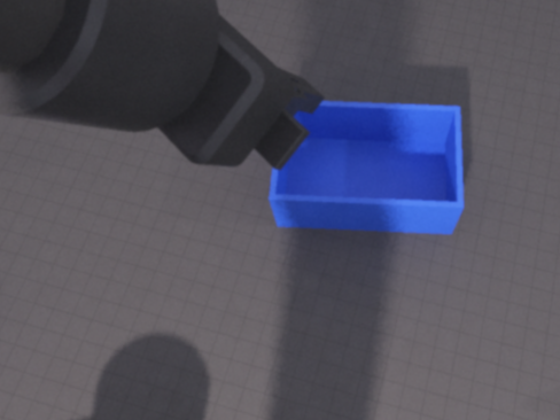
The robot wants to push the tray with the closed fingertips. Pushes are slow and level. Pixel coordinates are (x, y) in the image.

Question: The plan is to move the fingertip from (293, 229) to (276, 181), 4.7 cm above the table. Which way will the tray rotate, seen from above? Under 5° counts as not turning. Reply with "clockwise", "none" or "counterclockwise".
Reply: clockwise

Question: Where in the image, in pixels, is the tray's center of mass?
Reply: (366, 171)

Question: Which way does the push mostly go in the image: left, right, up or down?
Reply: up
